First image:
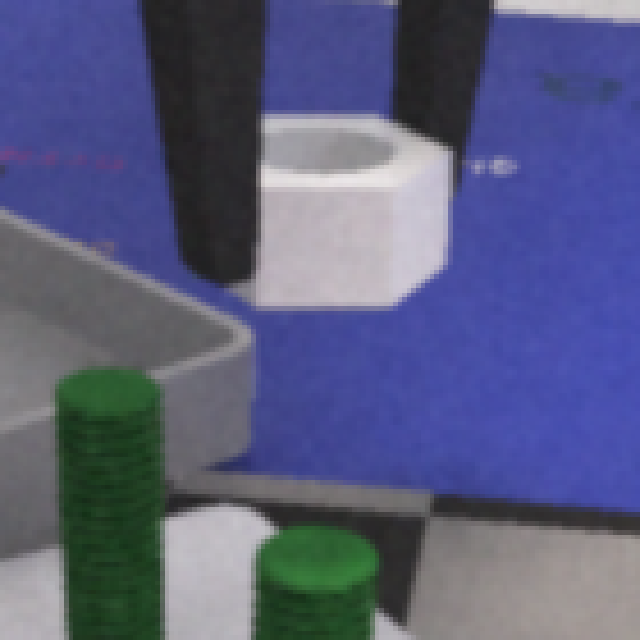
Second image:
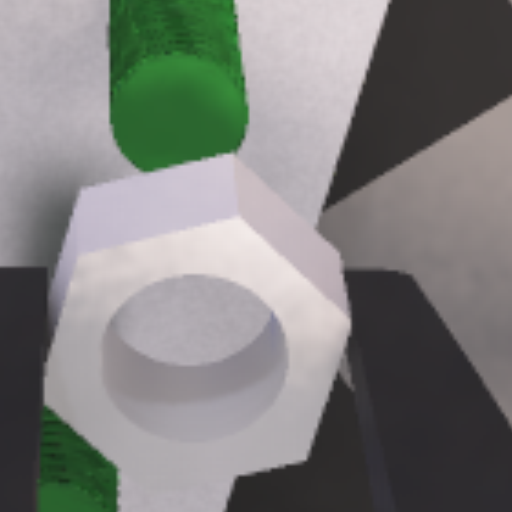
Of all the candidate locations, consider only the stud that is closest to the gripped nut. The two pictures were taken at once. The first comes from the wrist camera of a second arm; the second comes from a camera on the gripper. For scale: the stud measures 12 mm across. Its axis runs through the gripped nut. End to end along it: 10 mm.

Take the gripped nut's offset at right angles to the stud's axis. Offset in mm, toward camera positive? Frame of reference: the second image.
-1 mm
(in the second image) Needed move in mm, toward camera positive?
1 mm
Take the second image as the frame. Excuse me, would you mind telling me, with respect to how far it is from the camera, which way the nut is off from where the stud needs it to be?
Too far from the camera
